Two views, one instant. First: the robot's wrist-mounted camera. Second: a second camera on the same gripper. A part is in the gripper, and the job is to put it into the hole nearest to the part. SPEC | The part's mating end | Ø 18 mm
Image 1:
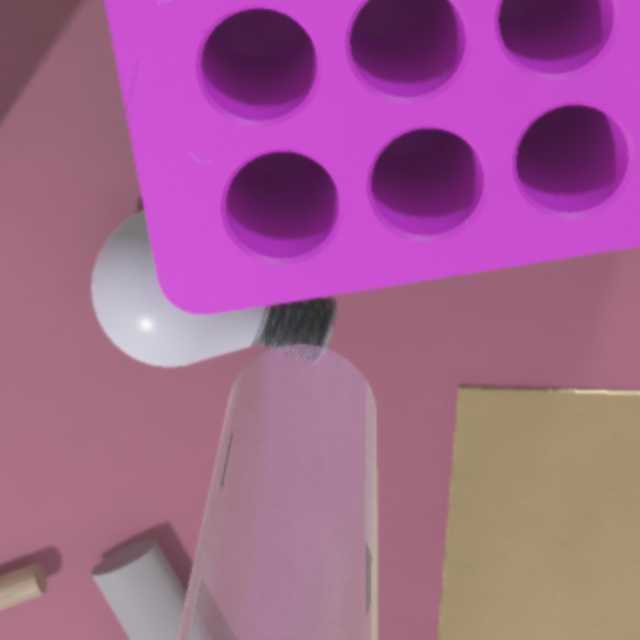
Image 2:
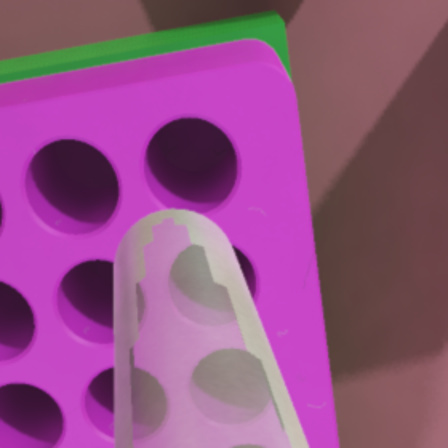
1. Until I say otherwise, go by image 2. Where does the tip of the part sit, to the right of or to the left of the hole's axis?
Left
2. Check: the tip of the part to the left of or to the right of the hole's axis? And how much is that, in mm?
Left, 1 mm
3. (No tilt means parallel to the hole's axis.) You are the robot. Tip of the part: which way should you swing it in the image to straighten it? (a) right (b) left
a
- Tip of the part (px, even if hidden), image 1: [302, 408]
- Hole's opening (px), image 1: [282, 207]
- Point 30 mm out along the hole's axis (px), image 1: [287, 280]
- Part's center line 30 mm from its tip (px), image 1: [286, 566]
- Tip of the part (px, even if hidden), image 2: [175, 269]
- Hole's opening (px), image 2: [190, 168]
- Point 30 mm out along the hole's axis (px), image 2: [187, 203]
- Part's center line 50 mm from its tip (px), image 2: [202, 417]
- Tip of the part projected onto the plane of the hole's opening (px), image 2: [186, 170]
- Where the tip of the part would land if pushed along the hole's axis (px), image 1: [287, 204]
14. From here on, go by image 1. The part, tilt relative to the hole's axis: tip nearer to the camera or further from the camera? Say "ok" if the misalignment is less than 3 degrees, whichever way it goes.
ok
